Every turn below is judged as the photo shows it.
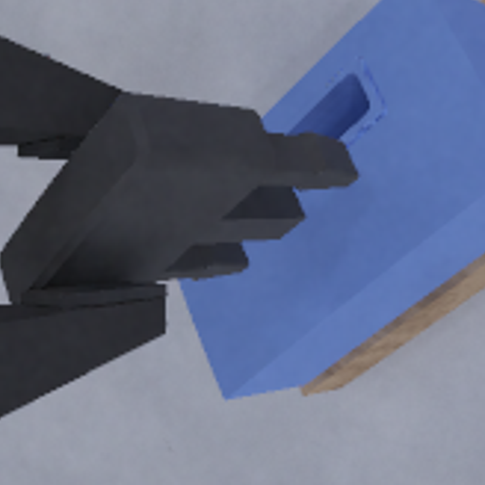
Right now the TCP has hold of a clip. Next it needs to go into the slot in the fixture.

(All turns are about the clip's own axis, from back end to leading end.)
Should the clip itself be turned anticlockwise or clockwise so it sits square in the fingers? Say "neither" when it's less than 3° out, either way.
clockwise

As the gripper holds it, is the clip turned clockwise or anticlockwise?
anticlockwise
